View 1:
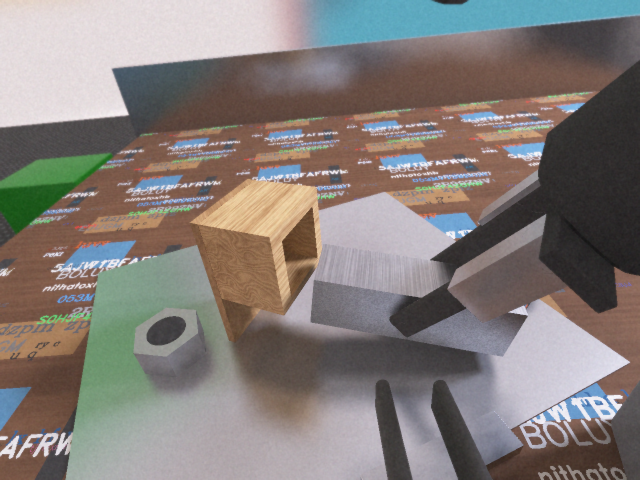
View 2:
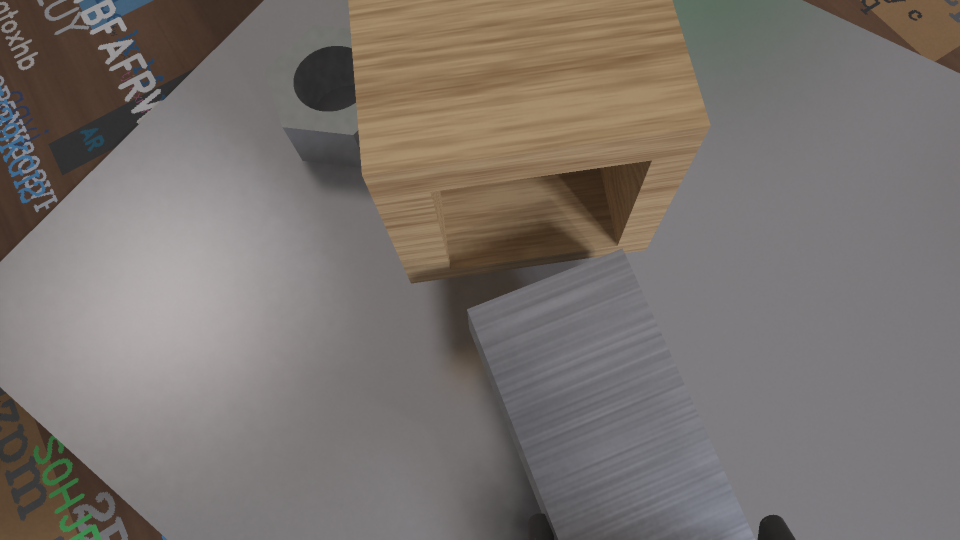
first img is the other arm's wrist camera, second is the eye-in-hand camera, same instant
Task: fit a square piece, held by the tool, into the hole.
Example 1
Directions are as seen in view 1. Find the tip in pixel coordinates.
(316,282)
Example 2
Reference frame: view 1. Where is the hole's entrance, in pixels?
(302,250)
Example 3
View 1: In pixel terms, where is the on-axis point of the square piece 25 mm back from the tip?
(357,289)
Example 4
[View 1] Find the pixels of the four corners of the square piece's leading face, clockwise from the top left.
(323,243), (319,284), (310,322), (313,279)
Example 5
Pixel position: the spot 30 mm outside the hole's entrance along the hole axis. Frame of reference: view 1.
(350,259)
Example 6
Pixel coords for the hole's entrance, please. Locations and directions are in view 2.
(537,222)
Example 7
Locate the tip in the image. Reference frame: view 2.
(537,293)
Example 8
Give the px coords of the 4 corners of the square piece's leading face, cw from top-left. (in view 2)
(467,309), (622,248), (593,280), (469,329)
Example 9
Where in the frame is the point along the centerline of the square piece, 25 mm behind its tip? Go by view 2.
(581,395)
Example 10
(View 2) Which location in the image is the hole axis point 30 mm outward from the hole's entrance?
(563,368)
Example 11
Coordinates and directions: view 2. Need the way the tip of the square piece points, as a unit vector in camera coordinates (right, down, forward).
[-0.37, -0.91, 0.19]
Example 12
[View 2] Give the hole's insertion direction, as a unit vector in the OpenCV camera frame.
[-0.13, -0.93, 0.35]
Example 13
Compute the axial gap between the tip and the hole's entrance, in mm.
7.7 mm
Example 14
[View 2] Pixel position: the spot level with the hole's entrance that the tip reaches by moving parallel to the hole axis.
(532,262)
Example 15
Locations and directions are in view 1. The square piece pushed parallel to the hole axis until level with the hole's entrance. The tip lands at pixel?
(305,279)
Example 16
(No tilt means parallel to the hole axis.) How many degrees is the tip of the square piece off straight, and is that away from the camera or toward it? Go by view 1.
16.2°, toward the camera
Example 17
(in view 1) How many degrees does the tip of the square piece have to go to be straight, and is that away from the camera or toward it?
16.2°, away from the camera
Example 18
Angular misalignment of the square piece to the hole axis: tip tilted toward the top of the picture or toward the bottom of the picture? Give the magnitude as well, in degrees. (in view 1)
Down, 2.4°
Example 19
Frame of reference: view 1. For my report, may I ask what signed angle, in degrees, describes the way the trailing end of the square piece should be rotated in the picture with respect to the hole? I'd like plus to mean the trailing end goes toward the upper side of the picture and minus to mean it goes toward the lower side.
-2.4°
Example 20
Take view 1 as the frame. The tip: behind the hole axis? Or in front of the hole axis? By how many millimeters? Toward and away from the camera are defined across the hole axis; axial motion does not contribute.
Behind, 14.4 mm
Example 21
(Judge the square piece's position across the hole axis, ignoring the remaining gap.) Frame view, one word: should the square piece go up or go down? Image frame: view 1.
up
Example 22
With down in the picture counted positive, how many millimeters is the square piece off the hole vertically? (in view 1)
16.8 mm
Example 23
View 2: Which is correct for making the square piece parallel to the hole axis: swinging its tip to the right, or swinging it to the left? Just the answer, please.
Right
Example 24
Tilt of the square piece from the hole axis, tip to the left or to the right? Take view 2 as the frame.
Left
